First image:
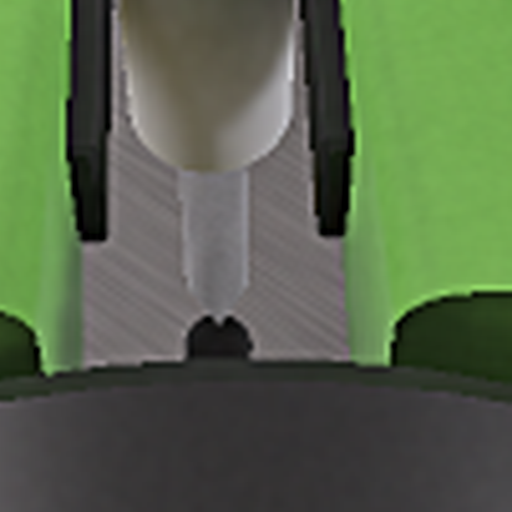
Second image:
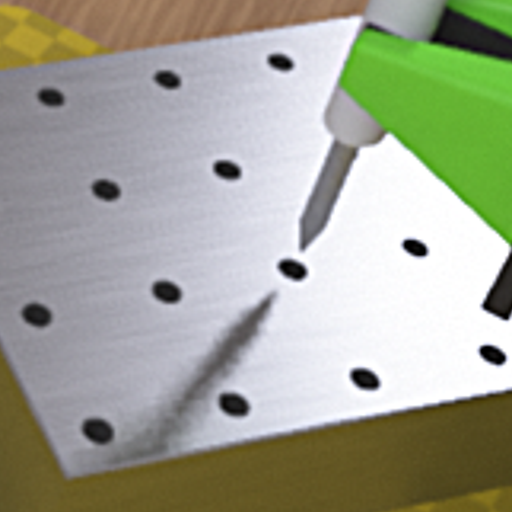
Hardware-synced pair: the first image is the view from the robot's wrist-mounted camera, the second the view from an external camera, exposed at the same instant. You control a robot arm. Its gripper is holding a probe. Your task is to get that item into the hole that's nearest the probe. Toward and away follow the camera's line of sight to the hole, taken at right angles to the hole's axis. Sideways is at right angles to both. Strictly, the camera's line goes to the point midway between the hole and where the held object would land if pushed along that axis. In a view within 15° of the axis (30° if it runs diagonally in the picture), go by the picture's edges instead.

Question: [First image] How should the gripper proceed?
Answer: It's lined up and straight, so push it straight in.
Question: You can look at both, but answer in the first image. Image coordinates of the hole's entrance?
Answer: (218, 346)
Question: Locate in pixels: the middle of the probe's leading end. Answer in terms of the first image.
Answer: (219, 319)
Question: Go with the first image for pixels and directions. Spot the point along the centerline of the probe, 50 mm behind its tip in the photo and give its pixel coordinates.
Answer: (207, 33)
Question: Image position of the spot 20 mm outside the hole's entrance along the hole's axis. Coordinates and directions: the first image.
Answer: (215, 253)
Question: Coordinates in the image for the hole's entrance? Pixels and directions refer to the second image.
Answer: (292, 269)
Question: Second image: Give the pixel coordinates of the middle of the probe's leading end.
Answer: (301, 251)
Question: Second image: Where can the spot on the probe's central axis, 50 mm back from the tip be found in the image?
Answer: (368, 92)
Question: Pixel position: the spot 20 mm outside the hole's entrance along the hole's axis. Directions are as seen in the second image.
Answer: (318, 209)
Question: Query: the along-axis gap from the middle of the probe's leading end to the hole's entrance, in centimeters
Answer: 0.6 cm
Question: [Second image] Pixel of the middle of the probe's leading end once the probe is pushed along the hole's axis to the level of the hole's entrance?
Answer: (293, 269)
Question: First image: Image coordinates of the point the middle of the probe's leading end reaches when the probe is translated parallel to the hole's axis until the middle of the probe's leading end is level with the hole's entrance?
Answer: (219, 346)
